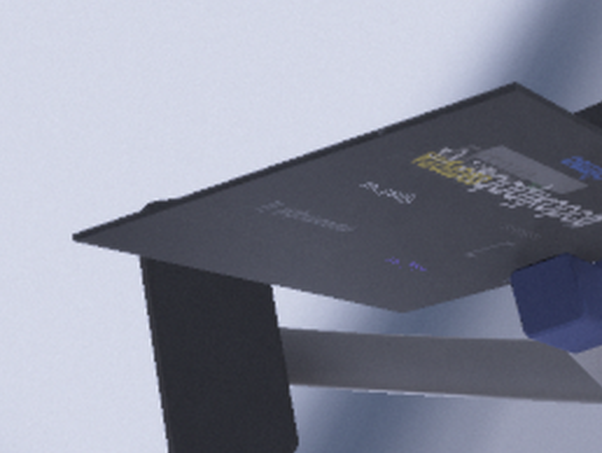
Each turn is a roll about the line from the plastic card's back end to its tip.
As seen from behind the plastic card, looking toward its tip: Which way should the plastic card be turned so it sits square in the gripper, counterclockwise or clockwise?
clockwise
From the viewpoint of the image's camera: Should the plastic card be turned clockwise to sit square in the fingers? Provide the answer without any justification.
no
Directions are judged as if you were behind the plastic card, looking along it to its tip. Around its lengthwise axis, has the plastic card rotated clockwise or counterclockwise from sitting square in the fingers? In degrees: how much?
counterclockwise, 4°
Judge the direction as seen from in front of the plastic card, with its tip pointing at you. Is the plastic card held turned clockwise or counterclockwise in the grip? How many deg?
clockwise, 4°
